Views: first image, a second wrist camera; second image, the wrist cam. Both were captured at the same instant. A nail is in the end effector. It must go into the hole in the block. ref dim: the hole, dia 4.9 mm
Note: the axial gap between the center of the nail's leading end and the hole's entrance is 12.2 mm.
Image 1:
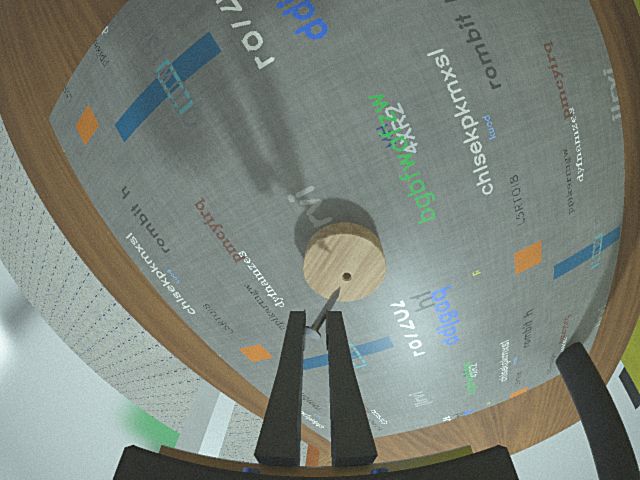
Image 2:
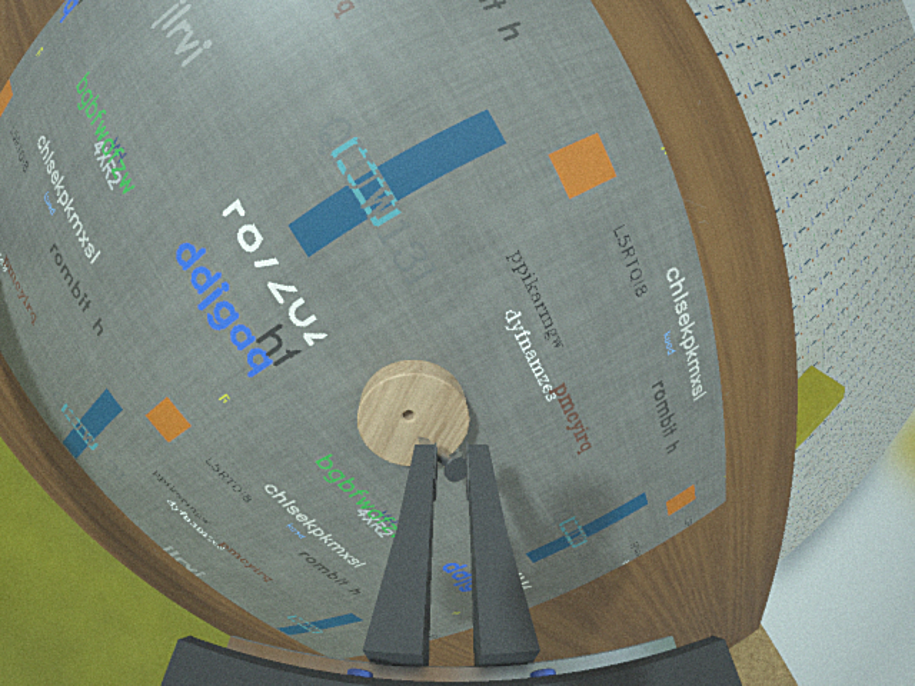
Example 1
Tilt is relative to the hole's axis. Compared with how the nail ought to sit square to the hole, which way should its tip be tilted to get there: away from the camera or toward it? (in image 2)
Toward it

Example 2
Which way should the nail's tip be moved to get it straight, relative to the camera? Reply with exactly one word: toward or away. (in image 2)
toward

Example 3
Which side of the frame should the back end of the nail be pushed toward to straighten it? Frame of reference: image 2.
Left

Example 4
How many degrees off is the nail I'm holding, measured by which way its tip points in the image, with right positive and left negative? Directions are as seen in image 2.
-22°

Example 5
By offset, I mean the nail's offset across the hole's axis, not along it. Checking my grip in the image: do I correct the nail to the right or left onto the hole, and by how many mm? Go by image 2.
Left, 4 mm

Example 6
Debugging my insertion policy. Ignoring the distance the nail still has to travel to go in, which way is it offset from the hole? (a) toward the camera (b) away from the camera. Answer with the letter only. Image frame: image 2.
b

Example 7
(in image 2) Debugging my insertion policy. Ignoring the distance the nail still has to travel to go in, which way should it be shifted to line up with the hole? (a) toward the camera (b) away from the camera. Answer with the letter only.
a

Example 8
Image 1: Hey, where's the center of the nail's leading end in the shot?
(340, 286)

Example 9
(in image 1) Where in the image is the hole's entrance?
(346, 276)

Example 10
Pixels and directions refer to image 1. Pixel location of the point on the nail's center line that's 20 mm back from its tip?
(323, 315)

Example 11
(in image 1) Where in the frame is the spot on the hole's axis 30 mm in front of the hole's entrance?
(346, 313)

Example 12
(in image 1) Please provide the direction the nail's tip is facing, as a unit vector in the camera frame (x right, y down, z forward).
[0.47, -0.61, 0.64]

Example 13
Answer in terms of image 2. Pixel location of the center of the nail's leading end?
(418, 437)

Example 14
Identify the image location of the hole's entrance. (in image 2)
(408, 416)

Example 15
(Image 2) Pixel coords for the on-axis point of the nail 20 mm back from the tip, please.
(441, 456)

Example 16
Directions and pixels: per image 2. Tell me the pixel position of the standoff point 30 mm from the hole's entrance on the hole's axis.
(409, 462)

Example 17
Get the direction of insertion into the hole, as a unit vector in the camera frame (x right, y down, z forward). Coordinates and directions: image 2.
[-0.10, -0.40, 0.91]

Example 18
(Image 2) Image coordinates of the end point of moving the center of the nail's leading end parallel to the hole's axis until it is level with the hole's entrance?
(417, 420)

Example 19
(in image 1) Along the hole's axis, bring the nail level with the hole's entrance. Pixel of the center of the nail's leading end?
(340, 273)
